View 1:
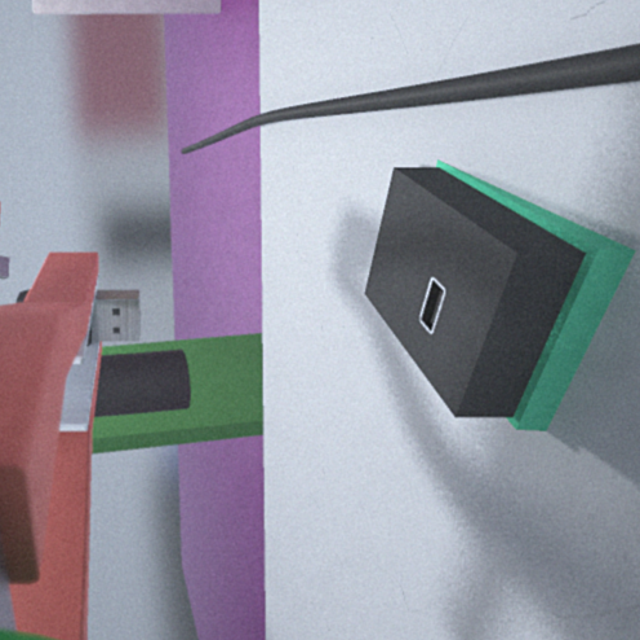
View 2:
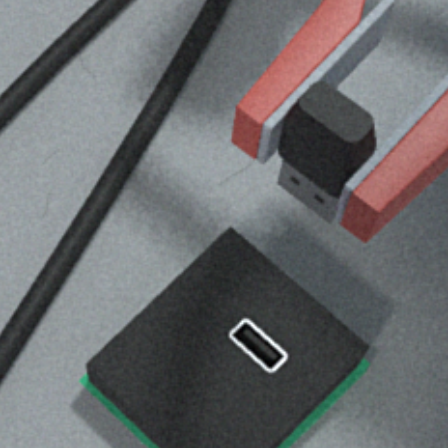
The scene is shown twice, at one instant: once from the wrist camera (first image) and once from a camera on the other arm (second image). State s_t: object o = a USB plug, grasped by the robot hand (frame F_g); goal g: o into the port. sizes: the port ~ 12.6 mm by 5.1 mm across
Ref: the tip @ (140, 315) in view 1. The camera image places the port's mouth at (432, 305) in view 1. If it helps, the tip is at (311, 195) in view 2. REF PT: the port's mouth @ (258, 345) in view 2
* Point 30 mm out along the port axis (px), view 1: (312, 305)
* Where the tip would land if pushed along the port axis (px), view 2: (269, 333)
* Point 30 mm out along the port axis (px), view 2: (270, 299)
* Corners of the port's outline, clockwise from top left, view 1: (432, 278), (444, 290), (431, 332), (420, 319)
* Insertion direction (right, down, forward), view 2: [0.07, 0.33, 0.94]
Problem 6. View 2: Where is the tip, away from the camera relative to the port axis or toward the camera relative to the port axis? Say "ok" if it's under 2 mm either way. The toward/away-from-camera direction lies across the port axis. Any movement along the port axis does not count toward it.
Away
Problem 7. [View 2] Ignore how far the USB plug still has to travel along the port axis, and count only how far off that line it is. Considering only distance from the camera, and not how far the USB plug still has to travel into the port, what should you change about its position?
Move it closer to the camera
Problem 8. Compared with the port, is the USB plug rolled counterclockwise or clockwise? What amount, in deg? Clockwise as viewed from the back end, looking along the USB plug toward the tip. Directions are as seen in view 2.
Counterclockwise, 3 degrees
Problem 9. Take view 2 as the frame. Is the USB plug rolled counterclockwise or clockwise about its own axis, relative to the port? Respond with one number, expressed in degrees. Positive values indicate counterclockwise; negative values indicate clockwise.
3
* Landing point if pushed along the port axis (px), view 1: (441, 315)
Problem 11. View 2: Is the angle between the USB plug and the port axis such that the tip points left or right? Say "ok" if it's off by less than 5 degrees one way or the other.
ok
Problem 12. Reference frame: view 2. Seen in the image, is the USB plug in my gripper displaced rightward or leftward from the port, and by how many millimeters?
Rightward, 1.8 mm
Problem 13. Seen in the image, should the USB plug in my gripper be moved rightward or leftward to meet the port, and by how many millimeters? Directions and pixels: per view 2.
Leftward, 1.8 mm
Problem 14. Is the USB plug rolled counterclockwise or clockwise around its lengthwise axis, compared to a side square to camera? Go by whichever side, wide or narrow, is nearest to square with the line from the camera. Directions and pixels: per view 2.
Clockwise
